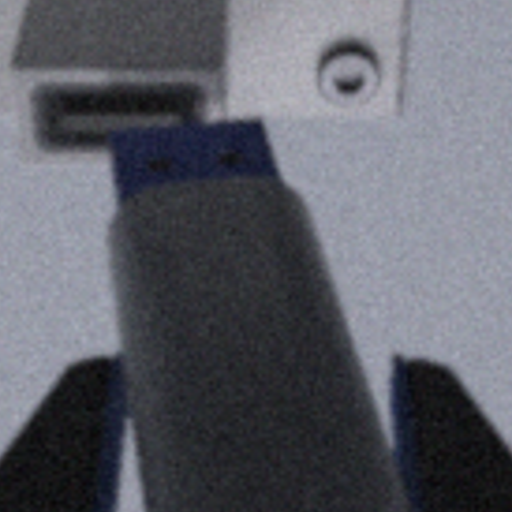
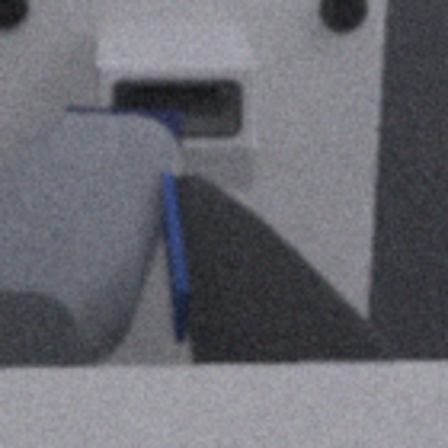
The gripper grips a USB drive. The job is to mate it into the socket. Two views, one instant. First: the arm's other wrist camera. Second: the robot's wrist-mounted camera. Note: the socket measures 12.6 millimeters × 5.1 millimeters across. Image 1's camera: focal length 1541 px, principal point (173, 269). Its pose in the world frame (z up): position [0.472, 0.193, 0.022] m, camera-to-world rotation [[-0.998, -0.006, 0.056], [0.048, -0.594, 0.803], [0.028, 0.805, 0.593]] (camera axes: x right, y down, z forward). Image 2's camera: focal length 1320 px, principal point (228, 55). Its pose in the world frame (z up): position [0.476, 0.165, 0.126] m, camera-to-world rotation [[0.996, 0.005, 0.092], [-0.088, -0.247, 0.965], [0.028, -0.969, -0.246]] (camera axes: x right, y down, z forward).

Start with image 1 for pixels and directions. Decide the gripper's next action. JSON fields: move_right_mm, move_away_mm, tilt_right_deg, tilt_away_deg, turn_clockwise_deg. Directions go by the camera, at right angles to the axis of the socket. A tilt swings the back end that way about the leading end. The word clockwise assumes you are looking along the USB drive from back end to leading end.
{"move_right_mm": -5.5, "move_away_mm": 1.4, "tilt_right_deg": -10, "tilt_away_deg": 0, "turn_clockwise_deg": 0}
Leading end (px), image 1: (186, 145)
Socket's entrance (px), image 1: (119, 118)
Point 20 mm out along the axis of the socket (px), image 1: (97, 264)
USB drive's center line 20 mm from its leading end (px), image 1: (224, 304)
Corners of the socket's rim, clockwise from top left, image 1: (39, 91), (196, 90), (197, 145), (44, 145)
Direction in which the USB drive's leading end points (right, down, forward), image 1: [-0.12, -0.60, 0.79]
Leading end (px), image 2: (124, 129)
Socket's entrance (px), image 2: (177, 108)
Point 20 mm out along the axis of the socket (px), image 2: (188, 171)
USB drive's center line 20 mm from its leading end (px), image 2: (88, 193)
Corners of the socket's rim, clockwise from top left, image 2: (118, 85), (236, 85), (235, 131), (117, 131)
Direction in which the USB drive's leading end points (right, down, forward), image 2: [0.08, -0.23, 0.97]
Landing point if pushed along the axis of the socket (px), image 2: (123, 114)
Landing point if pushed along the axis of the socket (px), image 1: (189, 111)

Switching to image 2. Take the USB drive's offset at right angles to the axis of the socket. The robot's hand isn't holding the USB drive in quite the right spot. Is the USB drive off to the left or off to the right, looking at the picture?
It's off to the left.

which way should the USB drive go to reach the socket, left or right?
right
